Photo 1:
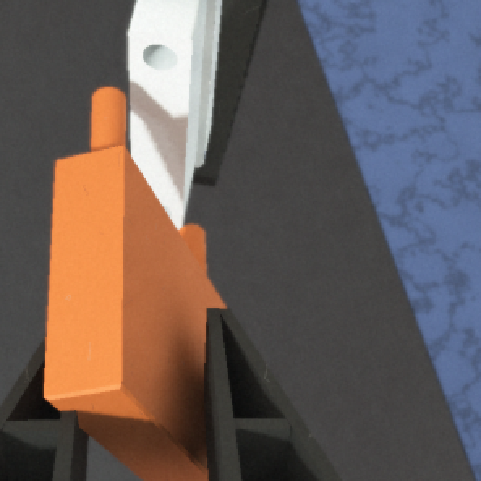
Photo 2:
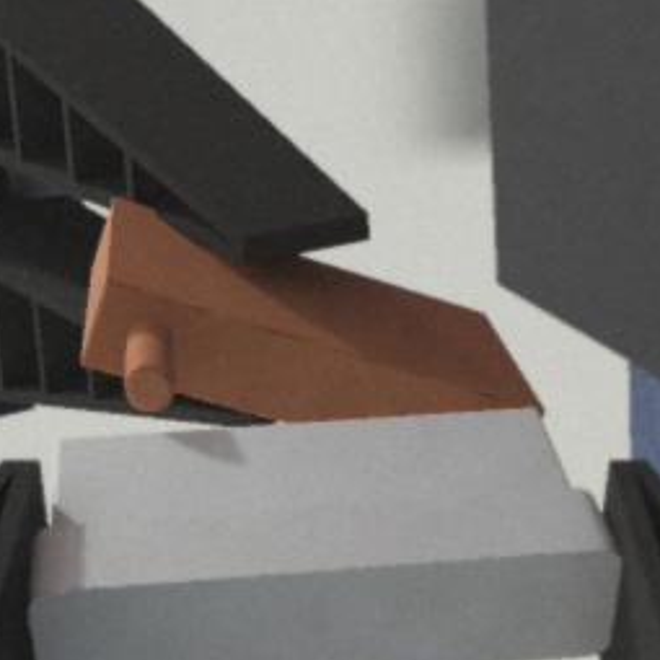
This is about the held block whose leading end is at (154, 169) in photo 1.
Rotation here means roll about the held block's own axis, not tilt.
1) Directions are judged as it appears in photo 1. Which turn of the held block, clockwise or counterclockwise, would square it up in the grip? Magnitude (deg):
Clockwise, 21 degrees
